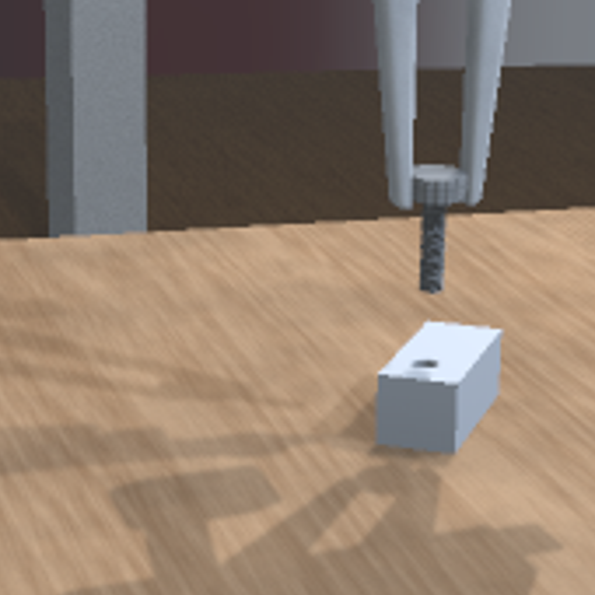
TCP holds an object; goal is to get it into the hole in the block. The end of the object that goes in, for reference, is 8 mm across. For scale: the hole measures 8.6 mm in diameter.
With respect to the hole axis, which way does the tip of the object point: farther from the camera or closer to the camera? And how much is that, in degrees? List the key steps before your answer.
If it were straight, the object would be seen about 73° from end-on
It's seen about 71° from end-on
Its rear end leans 73 - 71 = 2° closer to the camera, so its tip points farther from the camera
Final answer: farther, 2°
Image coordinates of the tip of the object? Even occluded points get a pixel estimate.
[431, 289]
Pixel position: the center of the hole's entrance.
[423, 363]
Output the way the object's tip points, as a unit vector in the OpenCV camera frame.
[-0.05, 0.95, 0.32]
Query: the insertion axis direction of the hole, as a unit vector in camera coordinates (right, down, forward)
[-0.05, 0.96, 0.29]
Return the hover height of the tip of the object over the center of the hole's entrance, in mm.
23.7 mm
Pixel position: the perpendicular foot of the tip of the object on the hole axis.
[426, 290]
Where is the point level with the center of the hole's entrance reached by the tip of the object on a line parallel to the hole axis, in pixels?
[428, 361]
